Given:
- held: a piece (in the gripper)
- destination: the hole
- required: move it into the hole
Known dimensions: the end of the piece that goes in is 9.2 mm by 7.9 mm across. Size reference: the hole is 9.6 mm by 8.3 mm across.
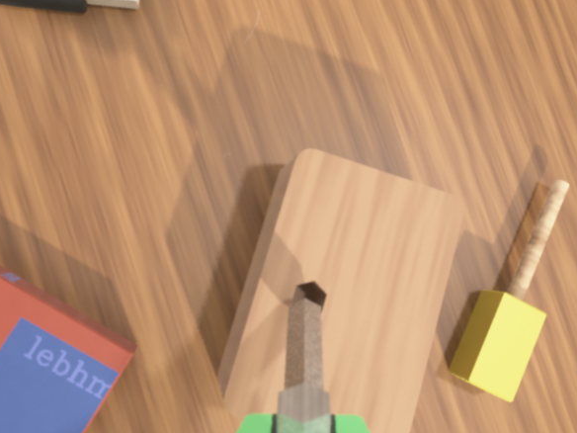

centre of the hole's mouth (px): (309, 298)
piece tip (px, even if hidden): (304, 313)
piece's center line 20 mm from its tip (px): (304, 362)
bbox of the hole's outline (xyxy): [291, 281, 326, 316]
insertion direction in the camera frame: [-0.18, 0.13, 0.97]
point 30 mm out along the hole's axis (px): (337, 309)
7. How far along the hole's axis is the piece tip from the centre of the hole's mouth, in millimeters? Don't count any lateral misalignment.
Hard to tell when looking along the axis: probably 0 to 11 mm. A side view would settle it.
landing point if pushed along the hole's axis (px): (300, 311)
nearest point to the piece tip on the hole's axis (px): (313, 300)
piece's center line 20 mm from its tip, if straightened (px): (321, 321)
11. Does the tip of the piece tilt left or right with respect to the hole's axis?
right
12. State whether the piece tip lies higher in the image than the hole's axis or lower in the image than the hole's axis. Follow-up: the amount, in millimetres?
3.1 mm lower
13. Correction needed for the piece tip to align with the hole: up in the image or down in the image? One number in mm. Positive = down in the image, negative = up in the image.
-3.1
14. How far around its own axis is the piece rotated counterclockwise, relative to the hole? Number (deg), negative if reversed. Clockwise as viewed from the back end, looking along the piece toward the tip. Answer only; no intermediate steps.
19
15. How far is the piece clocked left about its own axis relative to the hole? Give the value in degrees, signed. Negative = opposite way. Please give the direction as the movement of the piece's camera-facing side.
19
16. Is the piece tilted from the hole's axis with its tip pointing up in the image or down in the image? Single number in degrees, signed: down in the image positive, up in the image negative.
-26
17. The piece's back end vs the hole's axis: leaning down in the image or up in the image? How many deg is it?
26° down
